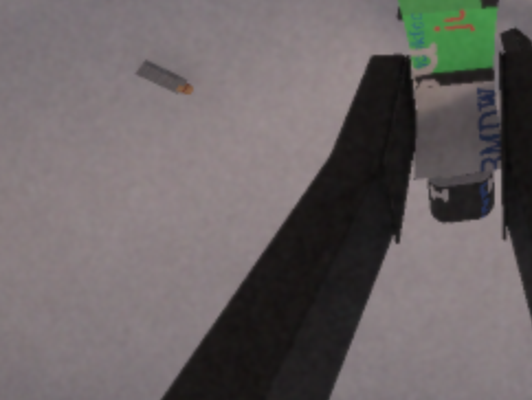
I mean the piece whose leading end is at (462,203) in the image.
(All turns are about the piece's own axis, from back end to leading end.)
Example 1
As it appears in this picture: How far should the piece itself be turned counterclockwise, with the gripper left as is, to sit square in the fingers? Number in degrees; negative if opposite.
-6

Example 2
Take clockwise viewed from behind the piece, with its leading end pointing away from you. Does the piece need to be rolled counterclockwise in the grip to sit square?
No
